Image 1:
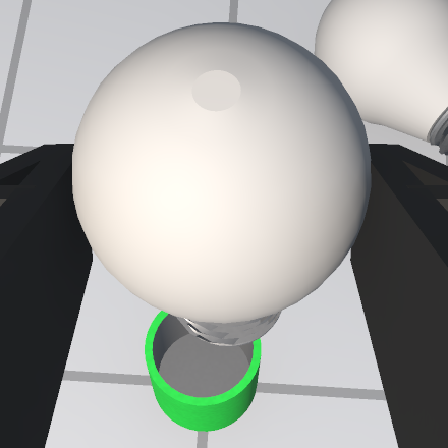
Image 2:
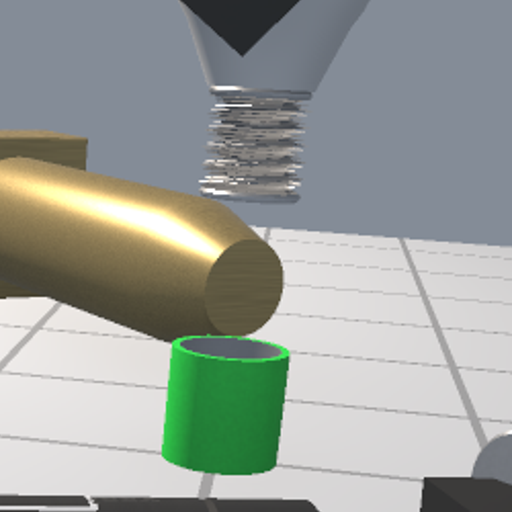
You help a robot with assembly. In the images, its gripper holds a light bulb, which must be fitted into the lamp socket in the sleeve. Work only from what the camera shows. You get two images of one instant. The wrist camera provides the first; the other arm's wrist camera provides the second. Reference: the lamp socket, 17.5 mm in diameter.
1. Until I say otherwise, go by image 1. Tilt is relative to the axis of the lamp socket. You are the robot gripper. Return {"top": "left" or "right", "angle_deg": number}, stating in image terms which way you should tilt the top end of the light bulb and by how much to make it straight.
{"top": "right", "angle_deg": 2}
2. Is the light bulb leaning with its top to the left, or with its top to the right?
Top to the left
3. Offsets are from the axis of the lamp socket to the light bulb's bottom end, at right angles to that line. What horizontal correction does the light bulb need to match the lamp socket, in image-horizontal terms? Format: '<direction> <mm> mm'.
left 4.3 mm
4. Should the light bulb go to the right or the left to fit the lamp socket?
It should go to the left.
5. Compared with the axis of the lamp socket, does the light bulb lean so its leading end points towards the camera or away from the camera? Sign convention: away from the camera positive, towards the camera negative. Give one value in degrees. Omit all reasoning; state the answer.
0
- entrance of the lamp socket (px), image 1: (202, 347)
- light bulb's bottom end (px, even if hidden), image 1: (228, 294)
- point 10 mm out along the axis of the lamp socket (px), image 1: (201, 329)
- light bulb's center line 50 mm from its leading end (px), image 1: (217, 107)
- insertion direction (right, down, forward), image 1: [0.00, 0.44, 0.90]
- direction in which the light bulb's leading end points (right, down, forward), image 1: [0.03, 0.45, 0.89]
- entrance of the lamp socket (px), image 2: (230, 347)
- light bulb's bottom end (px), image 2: (248, 198)
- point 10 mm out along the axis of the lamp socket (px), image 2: (237, 289)
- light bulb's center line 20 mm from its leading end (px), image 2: (263, 68)
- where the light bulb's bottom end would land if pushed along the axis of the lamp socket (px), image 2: (231, 353)
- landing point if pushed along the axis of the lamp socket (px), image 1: (227, 347)
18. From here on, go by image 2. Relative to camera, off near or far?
Near
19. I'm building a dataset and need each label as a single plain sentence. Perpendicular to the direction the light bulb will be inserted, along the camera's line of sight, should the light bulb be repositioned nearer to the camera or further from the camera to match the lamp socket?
It should be repositioned further from the camera.
